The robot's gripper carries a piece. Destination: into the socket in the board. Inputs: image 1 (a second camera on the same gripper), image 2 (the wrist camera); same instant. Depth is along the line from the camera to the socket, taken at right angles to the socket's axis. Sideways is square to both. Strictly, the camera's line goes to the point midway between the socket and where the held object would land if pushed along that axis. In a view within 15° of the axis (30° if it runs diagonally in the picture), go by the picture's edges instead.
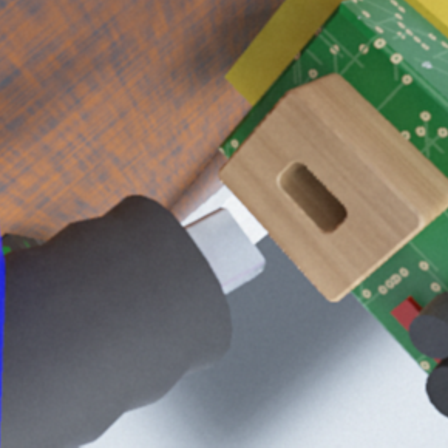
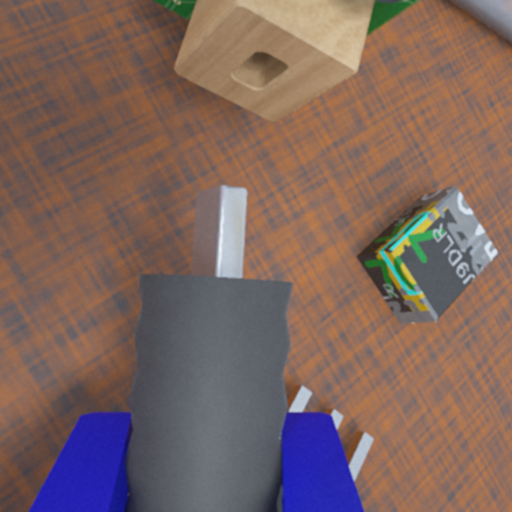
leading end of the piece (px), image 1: (239, 240)
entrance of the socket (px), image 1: (311, 197)
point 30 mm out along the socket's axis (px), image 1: (183, 275)
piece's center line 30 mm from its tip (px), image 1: (25, 358)
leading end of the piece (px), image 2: (221, 190)
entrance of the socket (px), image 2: (259, 72)
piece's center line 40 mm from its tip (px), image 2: (202, 500)
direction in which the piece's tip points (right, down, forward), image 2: [0.05, -0.99, 0.10]
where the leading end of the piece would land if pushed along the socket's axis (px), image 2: (256, 71)
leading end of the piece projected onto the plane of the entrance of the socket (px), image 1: (312, 195)

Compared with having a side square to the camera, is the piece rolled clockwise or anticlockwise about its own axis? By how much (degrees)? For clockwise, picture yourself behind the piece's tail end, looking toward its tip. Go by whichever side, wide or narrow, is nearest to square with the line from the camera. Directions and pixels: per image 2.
clockwise, 27 degrees

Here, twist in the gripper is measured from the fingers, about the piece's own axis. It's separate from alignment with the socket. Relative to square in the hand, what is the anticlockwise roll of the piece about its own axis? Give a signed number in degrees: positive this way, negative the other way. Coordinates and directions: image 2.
-31

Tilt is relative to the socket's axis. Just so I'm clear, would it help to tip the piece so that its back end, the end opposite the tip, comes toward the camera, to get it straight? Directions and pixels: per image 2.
Yes

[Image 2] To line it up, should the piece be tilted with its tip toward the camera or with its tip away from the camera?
Tilt it 10° with its tip away from the camera.

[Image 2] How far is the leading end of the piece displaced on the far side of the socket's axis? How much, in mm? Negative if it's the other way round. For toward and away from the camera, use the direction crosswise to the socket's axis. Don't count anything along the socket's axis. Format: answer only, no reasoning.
-0.1

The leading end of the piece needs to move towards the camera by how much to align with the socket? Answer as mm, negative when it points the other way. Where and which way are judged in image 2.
-0.1

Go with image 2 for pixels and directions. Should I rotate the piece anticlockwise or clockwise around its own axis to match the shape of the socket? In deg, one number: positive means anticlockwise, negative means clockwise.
4

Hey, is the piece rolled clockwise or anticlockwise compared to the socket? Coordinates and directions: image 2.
clockwise

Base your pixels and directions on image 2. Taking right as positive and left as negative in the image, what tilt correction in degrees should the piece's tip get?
13°

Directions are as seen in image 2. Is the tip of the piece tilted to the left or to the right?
The tip is tilted to the left.
